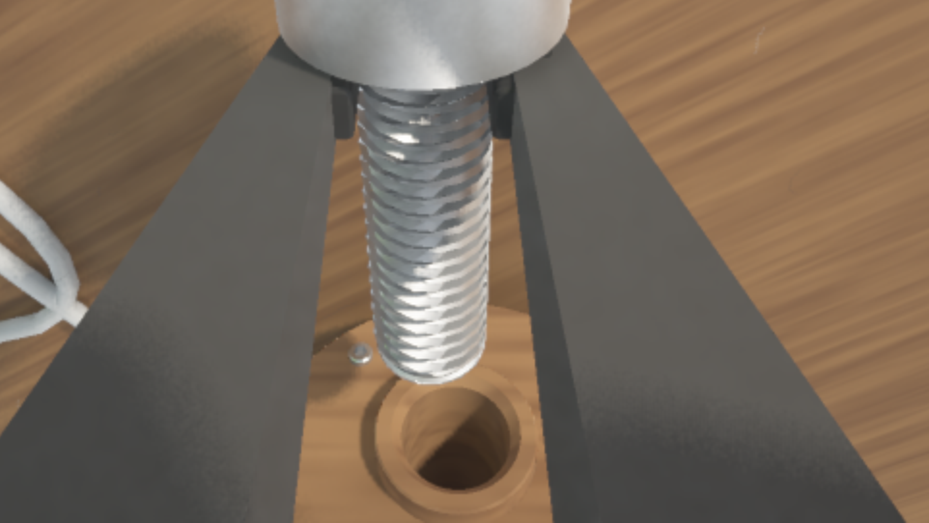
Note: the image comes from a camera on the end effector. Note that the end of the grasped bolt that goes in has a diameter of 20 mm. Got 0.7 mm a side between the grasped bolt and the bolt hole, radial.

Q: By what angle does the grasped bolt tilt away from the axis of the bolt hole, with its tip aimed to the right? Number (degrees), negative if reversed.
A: 1

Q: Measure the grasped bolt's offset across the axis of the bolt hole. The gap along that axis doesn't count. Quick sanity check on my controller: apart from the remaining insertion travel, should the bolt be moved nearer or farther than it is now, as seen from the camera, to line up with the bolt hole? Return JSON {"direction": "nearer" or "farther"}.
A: {"direction": "farther"}

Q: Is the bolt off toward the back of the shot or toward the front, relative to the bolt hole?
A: Toward the front

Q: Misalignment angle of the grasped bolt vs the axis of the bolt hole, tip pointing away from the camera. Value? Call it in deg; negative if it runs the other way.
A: 5

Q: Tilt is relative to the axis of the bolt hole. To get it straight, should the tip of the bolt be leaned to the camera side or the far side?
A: Lean it 5° to the camera side.

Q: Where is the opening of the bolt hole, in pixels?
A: (455, 428)

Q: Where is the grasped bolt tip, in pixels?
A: (430, 336)

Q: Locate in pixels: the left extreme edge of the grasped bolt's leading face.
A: (379, 335)

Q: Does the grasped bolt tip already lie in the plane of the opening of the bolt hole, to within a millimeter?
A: No

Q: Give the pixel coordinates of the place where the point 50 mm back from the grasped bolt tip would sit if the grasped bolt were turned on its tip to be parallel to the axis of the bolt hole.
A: (432, 94)

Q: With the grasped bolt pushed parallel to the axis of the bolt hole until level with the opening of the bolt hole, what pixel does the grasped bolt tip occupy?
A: (430, 437)
